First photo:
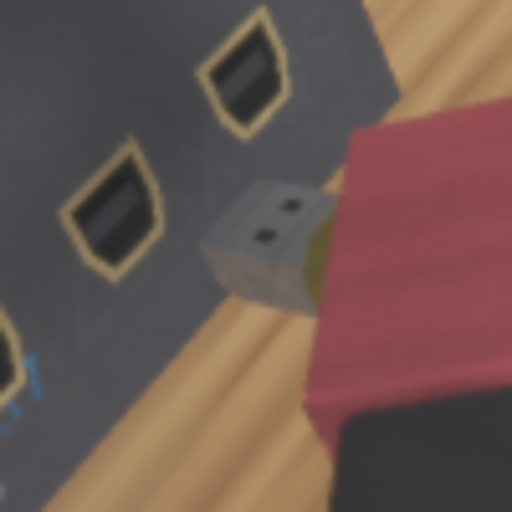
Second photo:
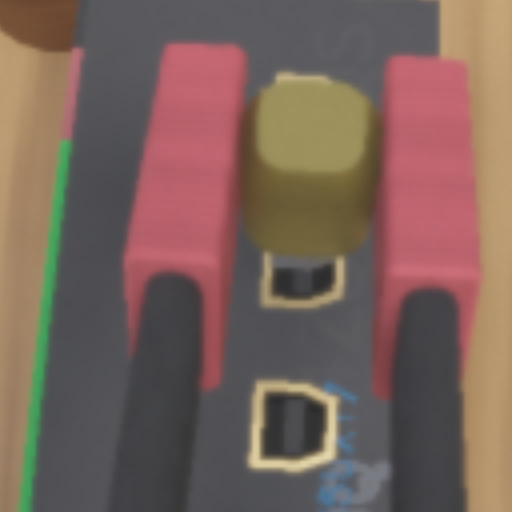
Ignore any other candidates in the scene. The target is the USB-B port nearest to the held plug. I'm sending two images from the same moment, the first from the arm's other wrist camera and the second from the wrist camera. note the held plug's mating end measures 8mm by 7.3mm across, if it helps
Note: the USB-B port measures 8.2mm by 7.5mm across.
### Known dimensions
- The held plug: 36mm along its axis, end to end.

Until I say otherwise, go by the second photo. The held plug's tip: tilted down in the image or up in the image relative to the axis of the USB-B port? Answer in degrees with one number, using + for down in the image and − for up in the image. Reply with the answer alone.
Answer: 0
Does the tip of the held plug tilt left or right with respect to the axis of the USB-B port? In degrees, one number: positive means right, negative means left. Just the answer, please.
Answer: 0
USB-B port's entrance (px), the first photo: (118, 215)
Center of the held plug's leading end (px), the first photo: (243, 243)
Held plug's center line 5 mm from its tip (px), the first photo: (289, 254)
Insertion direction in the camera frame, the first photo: [-0.81, -0.06, 0.58]
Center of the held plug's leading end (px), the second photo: (305, 233)
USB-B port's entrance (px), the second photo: (303, 266)
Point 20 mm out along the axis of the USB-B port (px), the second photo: (306, 222)
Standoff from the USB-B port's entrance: 14.8 mm
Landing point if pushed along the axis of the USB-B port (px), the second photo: (303, 265)
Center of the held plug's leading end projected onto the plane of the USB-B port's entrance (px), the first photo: (118, 215)
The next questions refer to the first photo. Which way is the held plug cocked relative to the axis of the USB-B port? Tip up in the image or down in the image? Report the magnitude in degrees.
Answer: 0°
